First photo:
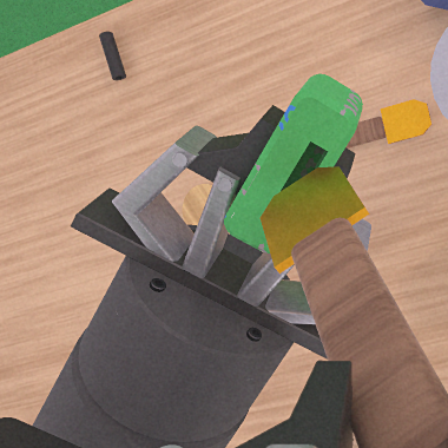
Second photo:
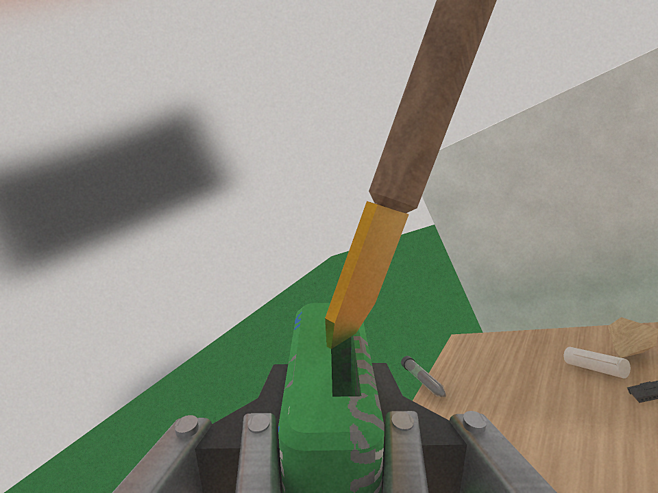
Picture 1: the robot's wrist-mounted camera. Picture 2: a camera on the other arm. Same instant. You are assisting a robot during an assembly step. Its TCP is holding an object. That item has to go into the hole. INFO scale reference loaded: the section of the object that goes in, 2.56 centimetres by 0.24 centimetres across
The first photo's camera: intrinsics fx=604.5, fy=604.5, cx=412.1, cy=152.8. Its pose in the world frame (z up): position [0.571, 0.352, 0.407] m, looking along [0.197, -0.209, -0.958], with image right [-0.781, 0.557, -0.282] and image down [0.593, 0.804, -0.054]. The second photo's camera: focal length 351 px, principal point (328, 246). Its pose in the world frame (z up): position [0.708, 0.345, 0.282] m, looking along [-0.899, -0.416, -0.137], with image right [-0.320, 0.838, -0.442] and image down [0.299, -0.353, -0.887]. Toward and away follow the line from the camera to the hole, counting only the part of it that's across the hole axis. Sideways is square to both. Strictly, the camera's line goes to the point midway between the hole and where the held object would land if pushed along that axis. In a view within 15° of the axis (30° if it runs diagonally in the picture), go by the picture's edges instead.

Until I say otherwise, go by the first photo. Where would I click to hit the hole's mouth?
(295, 186)
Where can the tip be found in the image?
(296, 183)
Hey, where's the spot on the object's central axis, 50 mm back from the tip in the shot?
(339, 277)
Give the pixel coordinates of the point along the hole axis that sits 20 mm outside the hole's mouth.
(281, 214)
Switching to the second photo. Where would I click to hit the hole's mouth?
(343, 353)
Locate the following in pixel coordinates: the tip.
(342, 339)
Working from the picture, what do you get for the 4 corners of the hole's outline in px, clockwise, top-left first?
(330, 321), (351, 321), (361, 396), (332, 396)
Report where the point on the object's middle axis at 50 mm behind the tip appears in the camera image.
(417, 137)
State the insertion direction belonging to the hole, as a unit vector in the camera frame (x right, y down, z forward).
[0.01, 0.95, 0.31]
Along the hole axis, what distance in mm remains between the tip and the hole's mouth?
2.3 mm
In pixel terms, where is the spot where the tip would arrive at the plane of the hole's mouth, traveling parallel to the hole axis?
(342, 347)
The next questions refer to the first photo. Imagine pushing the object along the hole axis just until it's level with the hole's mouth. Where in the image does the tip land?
(298, 180)
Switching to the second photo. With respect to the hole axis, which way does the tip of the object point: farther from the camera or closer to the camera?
Closer
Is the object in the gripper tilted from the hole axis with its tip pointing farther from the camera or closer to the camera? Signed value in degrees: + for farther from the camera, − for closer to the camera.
-9
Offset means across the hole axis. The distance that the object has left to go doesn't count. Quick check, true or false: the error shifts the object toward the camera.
False
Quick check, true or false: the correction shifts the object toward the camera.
True
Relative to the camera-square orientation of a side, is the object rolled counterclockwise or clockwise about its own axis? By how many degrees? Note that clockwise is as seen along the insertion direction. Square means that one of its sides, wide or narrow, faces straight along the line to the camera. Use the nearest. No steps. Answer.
Clockwise, 17°
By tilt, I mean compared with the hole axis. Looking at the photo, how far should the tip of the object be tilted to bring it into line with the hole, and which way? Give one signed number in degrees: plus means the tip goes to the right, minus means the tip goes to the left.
19°
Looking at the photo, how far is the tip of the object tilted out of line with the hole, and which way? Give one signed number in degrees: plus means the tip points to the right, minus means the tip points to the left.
-19°
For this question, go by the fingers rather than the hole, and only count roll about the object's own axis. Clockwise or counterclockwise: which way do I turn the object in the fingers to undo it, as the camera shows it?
clockwise
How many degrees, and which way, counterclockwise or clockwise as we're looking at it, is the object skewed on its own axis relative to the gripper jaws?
28 degrees counterclockwise
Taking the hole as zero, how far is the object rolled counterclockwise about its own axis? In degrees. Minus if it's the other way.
-30
